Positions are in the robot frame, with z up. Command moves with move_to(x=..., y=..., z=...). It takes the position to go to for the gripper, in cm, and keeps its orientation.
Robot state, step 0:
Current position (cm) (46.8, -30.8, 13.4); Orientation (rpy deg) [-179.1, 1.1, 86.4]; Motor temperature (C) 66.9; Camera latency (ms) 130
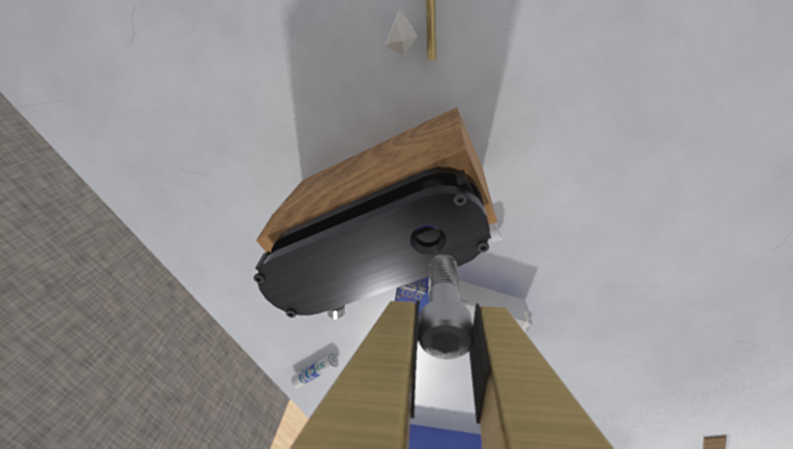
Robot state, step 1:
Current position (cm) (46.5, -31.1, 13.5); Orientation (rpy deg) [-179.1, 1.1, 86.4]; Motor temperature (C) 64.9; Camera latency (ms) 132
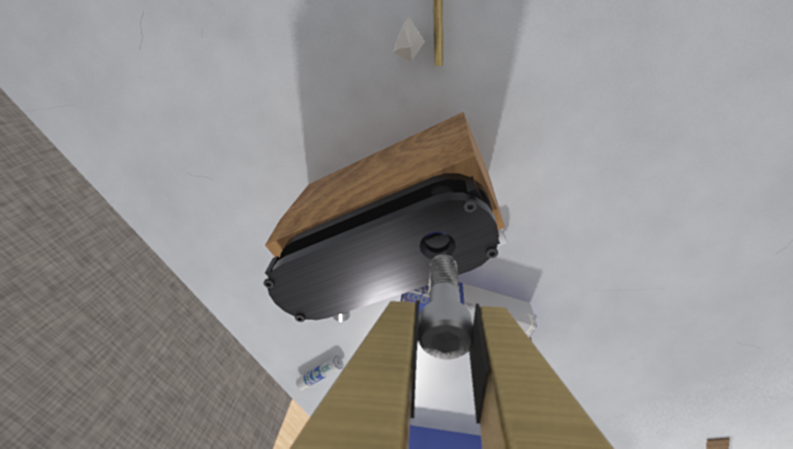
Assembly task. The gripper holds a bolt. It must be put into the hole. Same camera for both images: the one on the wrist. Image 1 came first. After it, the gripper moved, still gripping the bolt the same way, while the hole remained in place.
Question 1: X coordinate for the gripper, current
46.5
